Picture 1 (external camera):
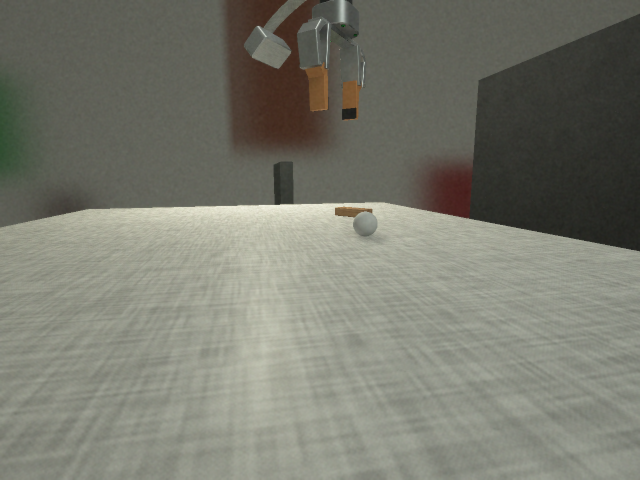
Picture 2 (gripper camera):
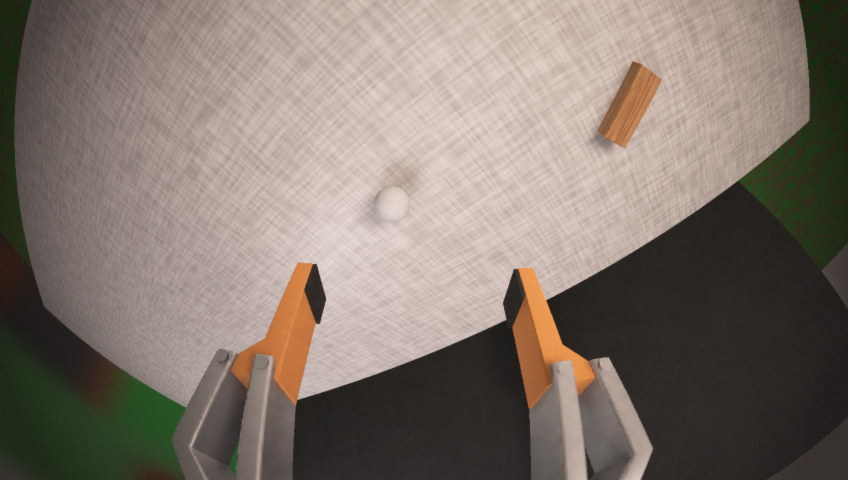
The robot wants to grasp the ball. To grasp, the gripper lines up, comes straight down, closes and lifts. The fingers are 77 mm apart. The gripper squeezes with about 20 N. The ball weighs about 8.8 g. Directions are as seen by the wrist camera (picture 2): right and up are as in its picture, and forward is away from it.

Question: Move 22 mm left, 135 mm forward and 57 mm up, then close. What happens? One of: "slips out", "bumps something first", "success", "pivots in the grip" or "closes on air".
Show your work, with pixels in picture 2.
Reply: Open fingertips: (347, 193) and (439, 194)
Their height above the table: 11 mm
Way in: clear.
The fingers overlap it by 19 mm from their tips.
Width at the pads: 29 mm
Once gripped, the pads press on it head-on.
Weight: about 8.8 g
Center of mass: (392, 204), 7 mm horizontally from the middle of where it's gripped
The pads can hold that.
Answer: success
